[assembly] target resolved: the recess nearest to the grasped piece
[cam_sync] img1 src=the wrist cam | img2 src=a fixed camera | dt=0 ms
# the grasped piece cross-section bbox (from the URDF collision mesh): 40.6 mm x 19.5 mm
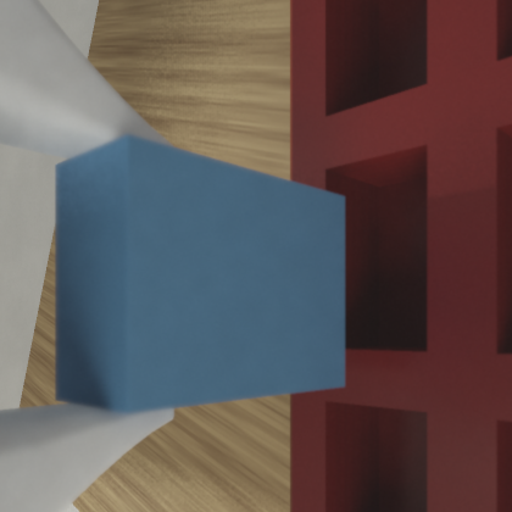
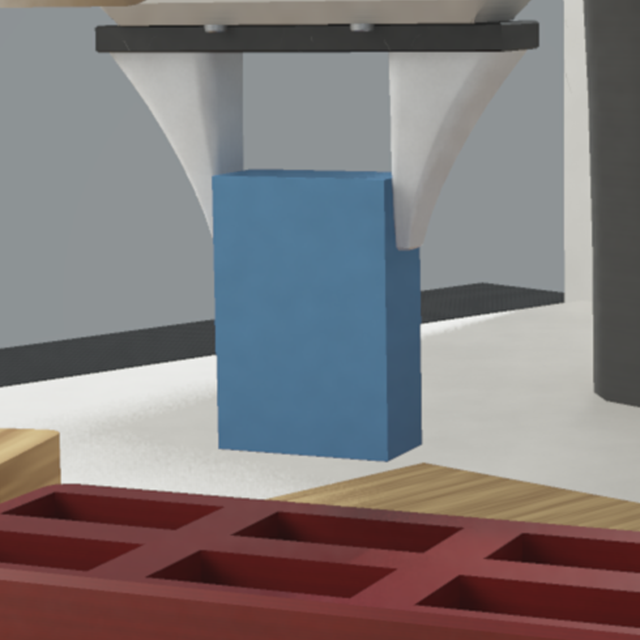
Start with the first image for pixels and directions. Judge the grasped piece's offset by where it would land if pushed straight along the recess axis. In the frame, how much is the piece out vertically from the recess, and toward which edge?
11 mm, toward the bottom edge

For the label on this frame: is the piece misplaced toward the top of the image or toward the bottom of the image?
Bottom

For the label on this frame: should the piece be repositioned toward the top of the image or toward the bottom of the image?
Top

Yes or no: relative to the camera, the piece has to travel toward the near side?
Yes

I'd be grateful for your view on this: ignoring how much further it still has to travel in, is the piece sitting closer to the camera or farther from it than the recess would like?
farther
